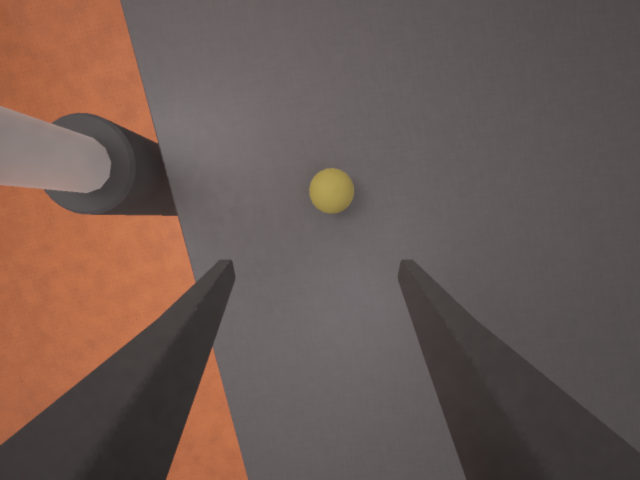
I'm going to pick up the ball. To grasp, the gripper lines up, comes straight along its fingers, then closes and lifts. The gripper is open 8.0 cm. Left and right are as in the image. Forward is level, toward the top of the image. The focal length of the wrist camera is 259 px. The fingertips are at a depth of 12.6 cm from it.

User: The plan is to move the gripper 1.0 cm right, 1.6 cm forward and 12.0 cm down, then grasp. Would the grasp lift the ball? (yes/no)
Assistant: no
